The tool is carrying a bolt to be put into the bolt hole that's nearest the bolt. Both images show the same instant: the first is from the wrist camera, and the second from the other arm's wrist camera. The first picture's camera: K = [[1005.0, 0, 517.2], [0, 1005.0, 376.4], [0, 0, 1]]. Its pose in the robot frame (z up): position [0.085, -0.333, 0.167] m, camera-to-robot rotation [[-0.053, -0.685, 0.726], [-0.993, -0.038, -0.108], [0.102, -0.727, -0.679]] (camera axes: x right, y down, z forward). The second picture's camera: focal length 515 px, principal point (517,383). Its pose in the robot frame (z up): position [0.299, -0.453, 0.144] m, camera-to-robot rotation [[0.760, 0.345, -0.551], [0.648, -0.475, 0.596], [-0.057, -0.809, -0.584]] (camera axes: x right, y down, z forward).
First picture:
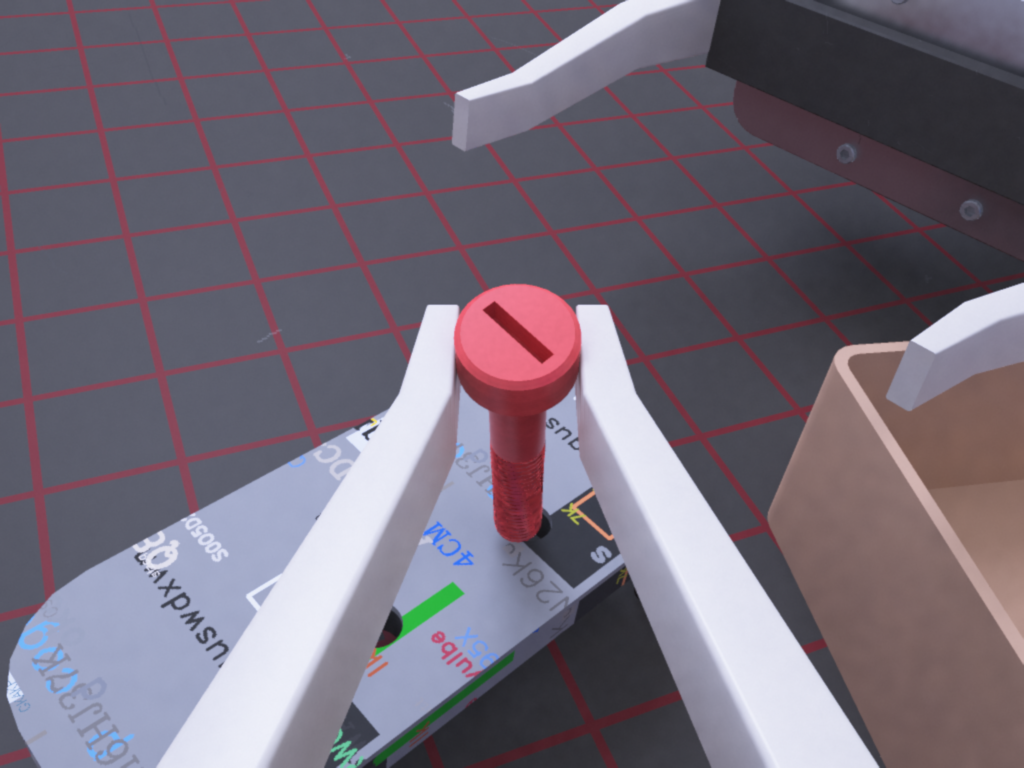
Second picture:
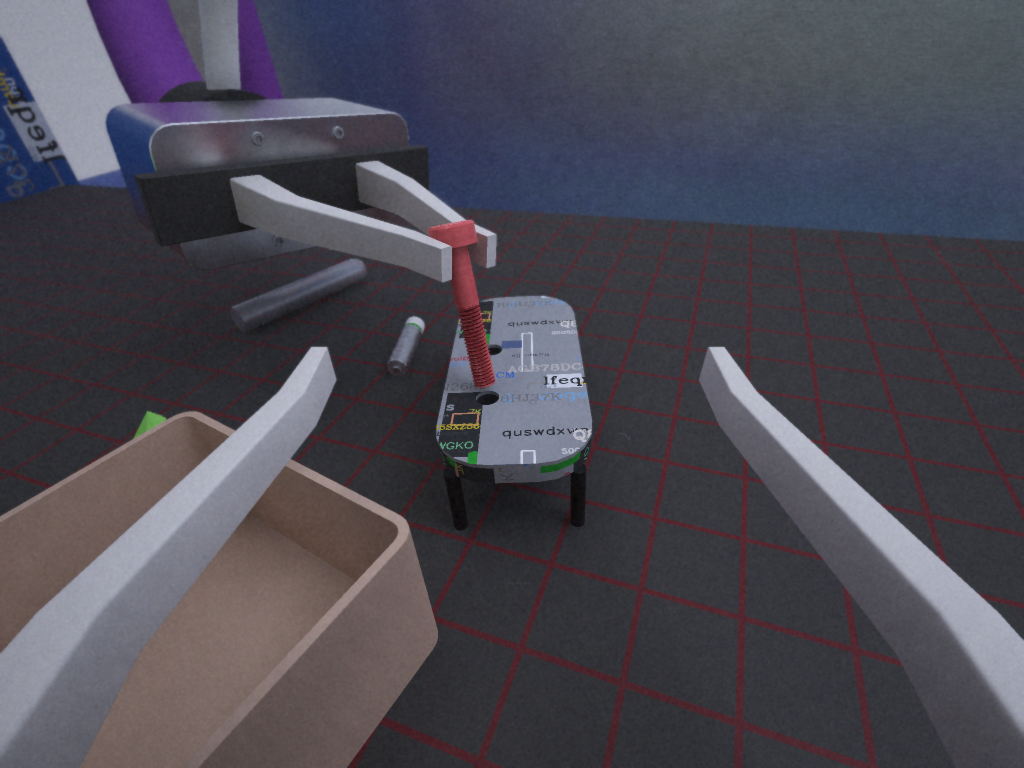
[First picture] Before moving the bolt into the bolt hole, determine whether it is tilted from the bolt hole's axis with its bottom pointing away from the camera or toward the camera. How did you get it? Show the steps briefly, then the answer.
If it were straight, the bolt would be seen about 39° from end-on
It's seen about 23° from end-on
Its top leans 39 - 23 = 16° toward the camera, so its bottom points away from the camera
So: Away

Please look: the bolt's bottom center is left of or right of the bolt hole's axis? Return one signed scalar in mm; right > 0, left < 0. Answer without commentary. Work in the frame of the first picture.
-1.6

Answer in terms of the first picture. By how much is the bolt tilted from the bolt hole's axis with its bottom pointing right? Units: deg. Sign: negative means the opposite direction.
+4

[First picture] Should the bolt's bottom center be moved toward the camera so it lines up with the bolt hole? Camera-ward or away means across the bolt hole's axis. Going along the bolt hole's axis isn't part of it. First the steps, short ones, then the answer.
The first picture: bottom at (517,520), bolt hole at (527,521)
The second picture: bottom at (485,383), bolt hole at (487,397)
Let g be the gap along the axis, d the offset away from the first picture's camera, and s the offset to the right in the first picture
s ≈ -1.6 mm
In the first picture it looks -0.2 mm out along the axis: 0.63 g + 0.77 d + 0.01 s = -0.2
In the second picture it looks 5.1 mm out along the axis: 0.8 g - 0.51 d - 0.32 s = 5.1
Solving: g = 3.7 mm, d = -3.2 mm
So: No

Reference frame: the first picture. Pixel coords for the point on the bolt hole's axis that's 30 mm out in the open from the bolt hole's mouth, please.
(549,394)

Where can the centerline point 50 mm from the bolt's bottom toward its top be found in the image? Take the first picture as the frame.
(517,356)

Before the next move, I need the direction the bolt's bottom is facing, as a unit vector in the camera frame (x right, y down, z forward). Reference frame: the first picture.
[0.00, 0.52, 0.85]

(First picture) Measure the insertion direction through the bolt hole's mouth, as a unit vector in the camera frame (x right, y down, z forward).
[-0.10, 0.73, 0.68]

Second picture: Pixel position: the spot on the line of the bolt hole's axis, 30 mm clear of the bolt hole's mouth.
(479,323)

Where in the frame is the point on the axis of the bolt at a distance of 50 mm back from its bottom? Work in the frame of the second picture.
(453,241)

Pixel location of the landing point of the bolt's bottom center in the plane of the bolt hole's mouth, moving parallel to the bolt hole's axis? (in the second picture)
(485,391)

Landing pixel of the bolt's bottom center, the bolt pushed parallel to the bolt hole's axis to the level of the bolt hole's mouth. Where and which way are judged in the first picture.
(515,534)
